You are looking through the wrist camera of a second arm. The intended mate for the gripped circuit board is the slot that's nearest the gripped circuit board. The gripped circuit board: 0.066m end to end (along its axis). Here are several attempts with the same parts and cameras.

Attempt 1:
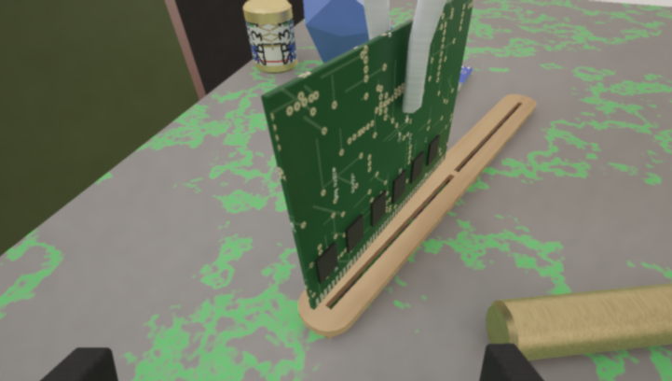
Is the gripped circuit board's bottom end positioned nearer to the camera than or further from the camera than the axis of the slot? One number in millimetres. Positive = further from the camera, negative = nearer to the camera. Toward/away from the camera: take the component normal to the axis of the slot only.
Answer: -9.2
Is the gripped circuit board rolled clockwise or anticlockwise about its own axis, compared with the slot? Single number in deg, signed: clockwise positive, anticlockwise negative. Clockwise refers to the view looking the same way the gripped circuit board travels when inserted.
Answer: -3
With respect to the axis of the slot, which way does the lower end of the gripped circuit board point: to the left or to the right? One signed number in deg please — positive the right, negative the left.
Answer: 2
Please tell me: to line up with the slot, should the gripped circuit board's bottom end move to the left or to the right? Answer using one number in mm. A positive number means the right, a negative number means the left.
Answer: 4.6
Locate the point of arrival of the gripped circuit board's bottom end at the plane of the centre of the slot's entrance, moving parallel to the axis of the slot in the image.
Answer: (388, 243)
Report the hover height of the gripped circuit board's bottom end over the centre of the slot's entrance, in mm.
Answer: 14.9

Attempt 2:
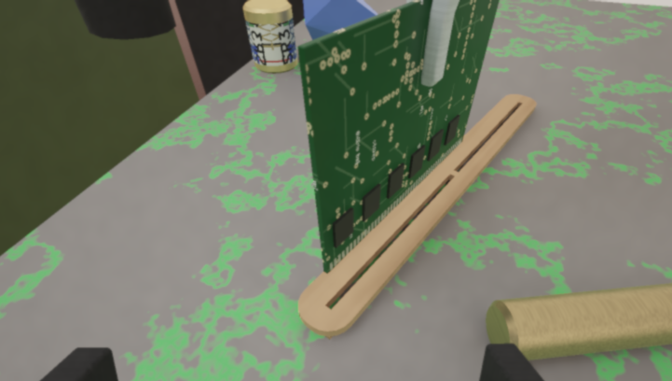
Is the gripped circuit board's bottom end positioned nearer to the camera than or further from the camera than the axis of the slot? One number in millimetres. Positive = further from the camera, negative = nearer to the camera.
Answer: 0.0
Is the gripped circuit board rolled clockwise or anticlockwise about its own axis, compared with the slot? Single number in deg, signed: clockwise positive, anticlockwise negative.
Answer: 0
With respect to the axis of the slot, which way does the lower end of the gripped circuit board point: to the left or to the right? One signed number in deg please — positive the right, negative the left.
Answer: 0
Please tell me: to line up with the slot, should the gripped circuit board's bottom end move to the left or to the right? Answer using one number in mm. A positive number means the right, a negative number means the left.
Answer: 0.0
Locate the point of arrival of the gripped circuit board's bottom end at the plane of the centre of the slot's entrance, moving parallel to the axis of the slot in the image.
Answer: (401, 229)
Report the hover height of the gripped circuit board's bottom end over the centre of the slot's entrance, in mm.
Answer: 20.0
